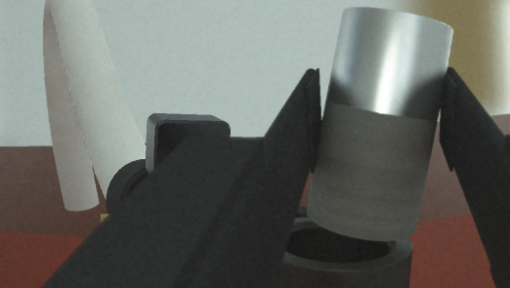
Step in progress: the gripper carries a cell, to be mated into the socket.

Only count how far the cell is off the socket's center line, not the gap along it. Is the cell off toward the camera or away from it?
toward
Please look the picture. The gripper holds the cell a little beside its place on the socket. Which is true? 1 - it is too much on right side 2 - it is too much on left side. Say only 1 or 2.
1
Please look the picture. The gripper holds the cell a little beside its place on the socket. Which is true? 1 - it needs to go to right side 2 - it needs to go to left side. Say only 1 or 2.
2
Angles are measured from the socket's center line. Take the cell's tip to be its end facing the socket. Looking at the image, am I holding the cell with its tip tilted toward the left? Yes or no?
Yes
